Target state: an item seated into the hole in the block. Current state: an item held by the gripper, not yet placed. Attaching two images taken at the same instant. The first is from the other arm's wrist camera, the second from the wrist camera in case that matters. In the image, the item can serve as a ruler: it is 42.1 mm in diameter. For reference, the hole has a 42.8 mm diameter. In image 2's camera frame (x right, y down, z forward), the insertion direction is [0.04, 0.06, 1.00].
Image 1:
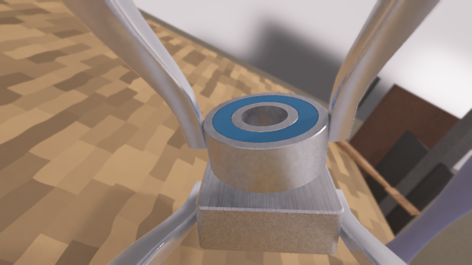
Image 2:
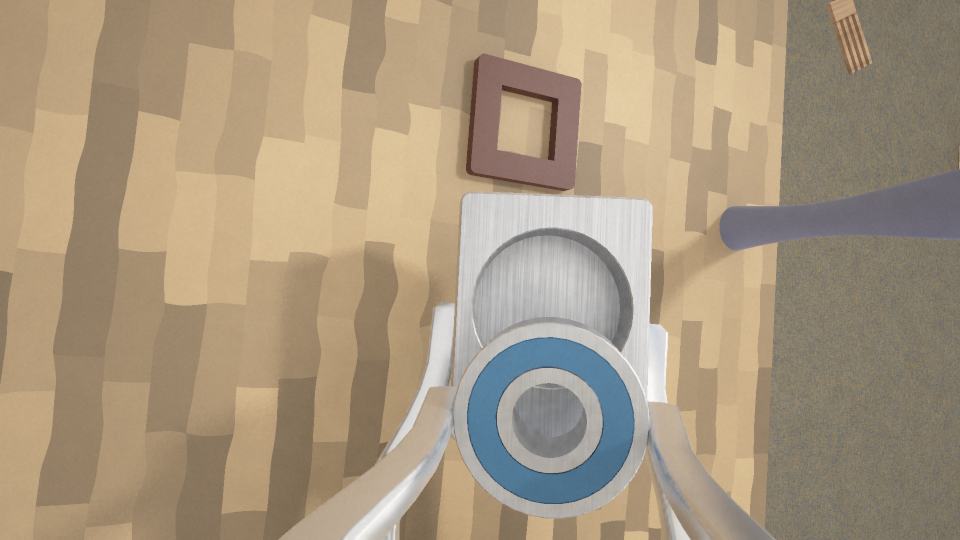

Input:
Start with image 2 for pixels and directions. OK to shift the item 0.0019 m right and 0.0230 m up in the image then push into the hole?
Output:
Not yet. Tilt the item's tail end 5 degrees right and 3 degrees up in the image, pivoting on its leading end. Then make that move, and push it straight in.
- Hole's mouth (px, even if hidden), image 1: [265, 155]
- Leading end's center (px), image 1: [266, 154]
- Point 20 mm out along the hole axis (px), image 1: [267, 115]
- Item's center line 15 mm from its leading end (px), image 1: [264, 117]
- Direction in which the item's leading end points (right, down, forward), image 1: [0.11, 0.87, 0.47]
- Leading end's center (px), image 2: [549, 403]
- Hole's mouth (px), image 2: [551, 307]
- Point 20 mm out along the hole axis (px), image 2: [559, 308]
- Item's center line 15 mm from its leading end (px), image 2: [549, 419]
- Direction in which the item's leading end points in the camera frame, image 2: [0.13, 0.02, 0.99]
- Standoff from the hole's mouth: 0.0141 m
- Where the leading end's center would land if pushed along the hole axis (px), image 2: [545, 394]
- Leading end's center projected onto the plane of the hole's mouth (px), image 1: [265, 185]
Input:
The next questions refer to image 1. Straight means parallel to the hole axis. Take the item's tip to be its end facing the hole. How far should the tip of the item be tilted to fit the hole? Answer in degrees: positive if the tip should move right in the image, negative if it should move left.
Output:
-5°
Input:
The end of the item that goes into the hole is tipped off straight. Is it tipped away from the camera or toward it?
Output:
away
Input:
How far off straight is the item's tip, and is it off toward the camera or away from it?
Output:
3°, away from the camera
